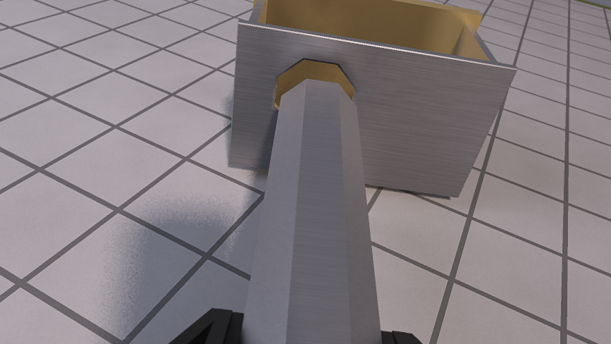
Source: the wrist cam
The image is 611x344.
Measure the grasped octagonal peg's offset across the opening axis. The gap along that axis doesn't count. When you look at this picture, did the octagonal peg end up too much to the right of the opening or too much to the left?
right
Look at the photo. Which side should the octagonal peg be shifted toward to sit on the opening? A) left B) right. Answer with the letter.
A
